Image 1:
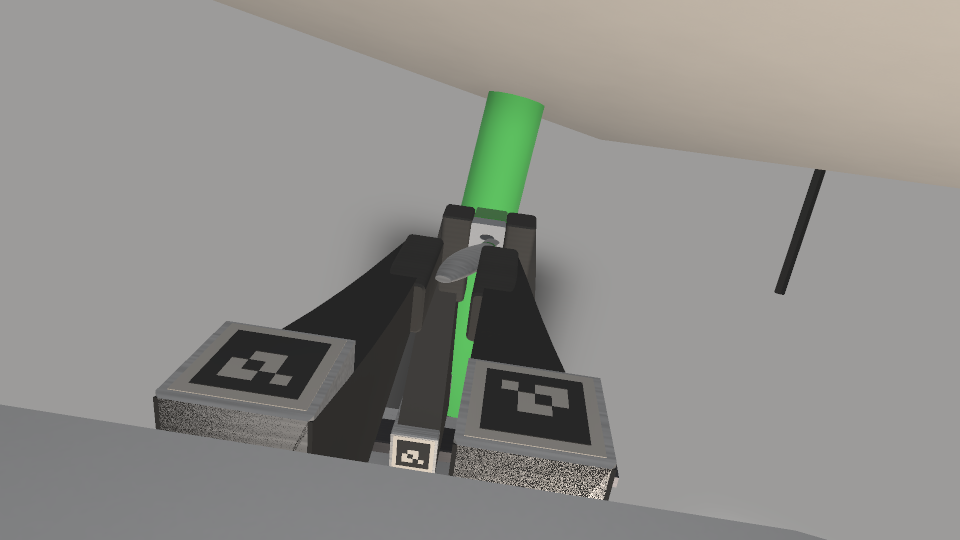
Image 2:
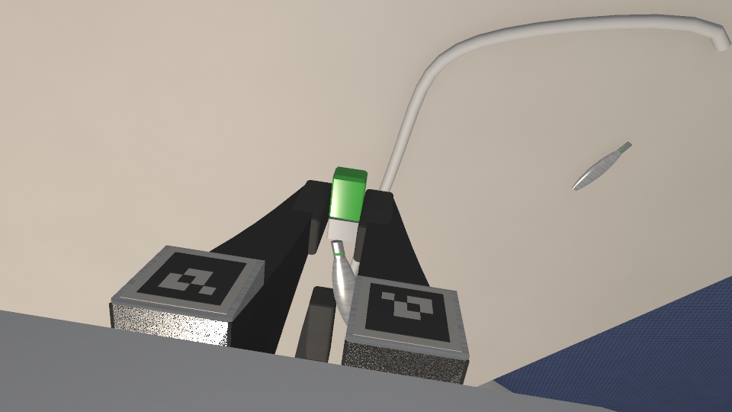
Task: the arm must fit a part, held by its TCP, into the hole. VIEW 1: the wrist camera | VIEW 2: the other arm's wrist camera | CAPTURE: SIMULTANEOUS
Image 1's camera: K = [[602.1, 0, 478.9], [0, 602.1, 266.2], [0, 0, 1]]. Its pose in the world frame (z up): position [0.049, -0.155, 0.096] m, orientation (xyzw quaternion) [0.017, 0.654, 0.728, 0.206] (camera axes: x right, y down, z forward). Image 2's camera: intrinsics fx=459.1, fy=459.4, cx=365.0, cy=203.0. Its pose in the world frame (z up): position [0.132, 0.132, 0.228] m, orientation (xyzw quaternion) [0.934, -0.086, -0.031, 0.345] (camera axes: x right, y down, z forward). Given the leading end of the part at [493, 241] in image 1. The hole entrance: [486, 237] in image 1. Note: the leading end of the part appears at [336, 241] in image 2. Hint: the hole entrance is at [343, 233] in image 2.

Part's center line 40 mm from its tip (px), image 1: [444, 278]
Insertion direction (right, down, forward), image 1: [0.07, -0.30, 0.95]
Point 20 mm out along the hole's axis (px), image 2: [338, 278]
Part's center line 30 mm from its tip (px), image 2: [349, 306]
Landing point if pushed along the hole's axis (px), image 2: [337, 232]
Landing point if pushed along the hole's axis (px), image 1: [493, 238]
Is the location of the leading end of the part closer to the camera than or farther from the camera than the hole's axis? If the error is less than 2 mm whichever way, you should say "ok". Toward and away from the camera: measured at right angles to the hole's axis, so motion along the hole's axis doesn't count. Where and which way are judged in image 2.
ok
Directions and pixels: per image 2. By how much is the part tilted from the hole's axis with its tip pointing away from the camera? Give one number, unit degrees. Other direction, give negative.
1
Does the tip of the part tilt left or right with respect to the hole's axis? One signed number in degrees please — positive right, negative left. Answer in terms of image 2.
-15
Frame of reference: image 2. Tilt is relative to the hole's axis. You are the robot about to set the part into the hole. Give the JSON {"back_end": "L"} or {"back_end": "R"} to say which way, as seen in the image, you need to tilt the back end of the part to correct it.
{"back_end": "L"}
